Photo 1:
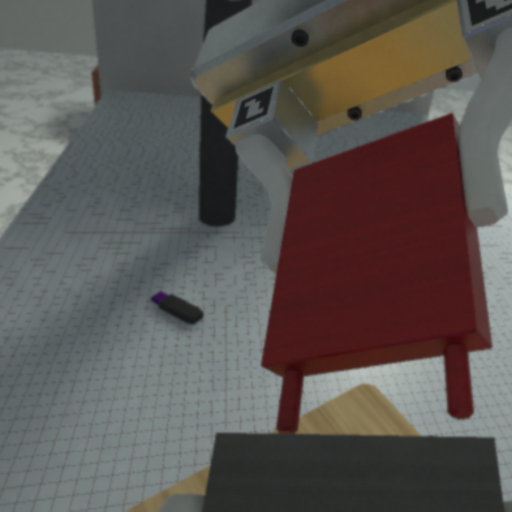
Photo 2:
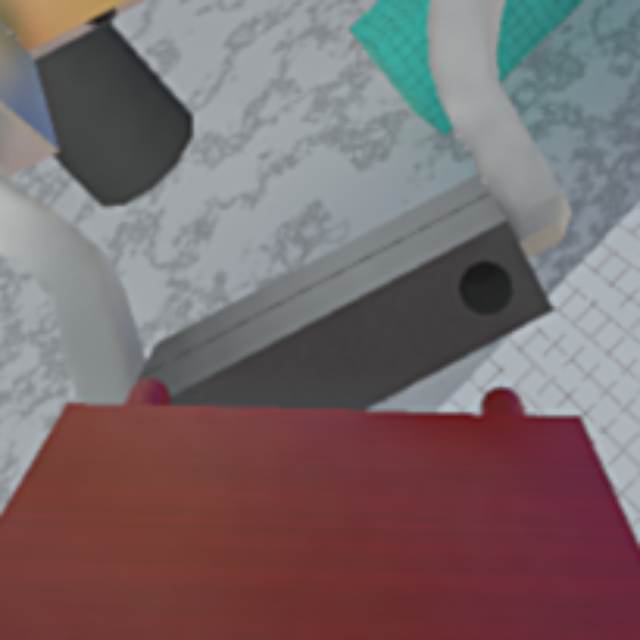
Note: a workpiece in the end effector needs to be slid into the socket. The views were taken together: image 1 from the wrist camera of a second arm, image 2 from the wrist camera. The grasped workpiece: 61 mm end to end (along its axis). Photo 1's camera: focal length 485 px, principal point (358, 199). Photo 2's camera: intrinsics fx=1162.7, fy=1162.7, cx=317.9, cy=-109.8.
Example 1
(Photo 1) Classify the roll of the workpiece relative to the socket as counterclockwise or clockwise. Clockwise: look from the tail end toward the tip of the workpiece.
clockwise
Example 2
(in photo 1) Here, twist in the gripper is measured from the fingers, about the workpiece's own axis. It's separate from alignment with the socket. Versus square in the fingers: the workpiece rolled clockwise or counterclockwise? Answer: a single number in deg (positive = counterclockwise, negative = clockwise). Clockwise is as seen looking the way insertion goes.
0
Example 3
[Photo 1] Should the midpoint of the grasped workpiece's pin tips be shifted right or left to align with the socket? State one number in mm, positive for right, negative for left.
-1.8
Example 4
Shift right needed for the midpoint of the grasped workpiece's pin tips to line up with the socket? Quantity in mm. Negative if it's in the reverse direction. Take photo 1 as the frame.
-1.8
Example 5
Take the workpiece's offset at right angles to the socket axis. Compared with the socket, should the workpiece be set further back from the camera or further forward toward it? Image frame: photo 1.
Further forward
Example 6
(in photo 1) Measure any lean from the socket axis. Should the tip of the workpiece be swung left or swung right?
It should be swung right.
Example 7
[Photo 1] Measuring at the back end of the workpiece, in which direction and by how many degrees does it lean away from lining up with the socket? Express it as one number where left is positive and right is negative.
-2°
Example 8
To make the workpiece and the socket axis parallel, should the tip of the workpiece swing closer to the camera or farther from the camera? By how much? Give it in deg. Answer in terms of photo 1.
farther, 1 deg
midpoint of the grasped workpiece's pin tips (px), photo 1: (366, 425)
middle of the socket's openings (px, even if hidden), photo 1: (355, 441)
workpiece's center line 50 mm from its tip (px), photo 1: (374, 188)
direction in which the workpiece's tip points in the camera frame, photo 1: [-0.05, 0.78, -0.62]
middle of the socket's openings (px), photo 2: (334, 368)
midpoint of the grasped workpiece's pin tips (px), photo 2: (324, 401)
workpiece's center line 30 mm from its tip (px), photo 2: (313, 590)
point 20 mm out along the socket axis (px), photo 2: (333, 459)
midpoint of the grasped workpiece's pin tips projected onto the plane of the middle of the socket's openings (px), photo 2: (325, 391)
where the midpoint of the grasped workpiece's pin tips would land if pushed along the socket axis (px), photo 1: (366, 443)
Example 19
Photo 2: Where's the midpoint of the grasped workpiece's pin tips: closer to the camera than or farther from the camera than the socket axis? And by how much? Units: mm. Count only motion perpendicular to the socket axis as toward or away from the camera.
farther, 2.1 mm
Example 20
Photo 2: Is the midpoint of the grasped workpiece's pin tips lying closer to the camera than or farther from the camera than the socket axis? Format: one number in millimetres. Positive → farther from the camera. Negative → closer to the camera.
2.1
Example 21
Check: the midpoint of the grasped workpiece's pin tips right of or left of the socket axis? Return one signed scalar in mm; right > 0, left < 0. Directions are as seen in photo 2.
-0.8
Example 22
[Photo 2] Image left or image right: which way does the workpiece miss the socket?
Image left
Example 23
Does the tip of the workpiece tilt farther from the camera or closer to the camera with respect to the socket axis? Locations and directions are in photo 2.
closer
